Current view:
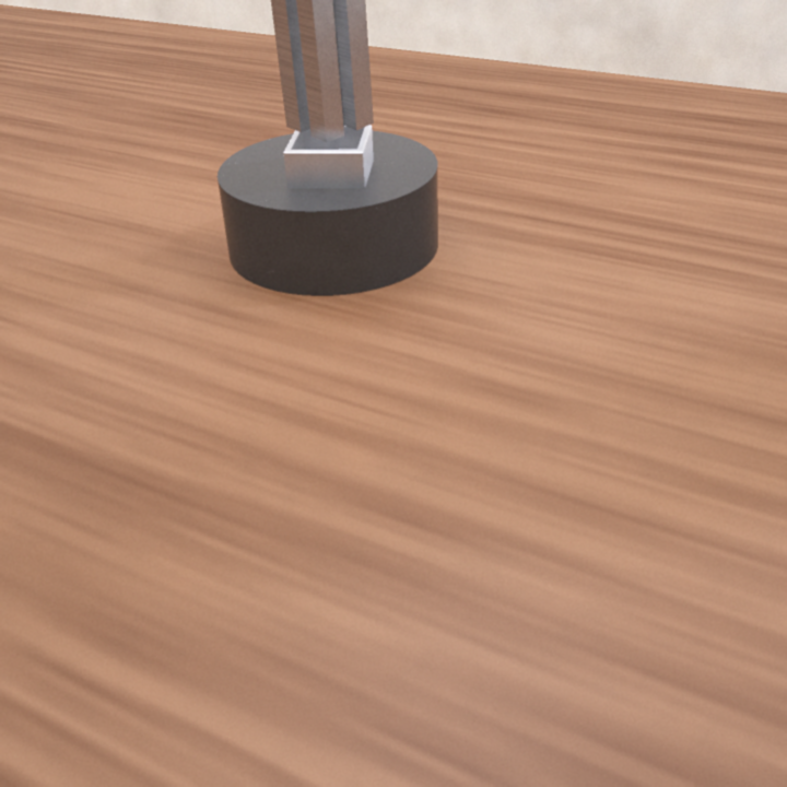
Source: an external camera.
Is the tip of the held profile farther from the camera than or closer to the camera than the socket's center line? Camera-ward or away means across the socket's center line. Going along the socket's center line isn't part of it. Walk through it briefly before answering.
Tip at (330,125), socket at (328,137)
Gap along the axis ≈ 2.3 mm
Pushed straight in, it lands at (330,132)
Its miss has a component of 5.4 px farther from the camera
Scale that way ≈ 1.05 px/mm
Offset = 5.4 / 1.05 = 5.1 mm
Final answer: Farther
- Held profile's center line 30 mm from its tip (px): (320,29)
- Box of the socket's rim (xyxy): [290, 126, 365, 149]
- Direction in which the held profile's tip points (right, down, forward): [0.05, 0.79, 0.61]
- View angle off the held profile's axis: 69 deg
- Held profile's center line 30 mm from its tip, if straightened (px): (322,27)
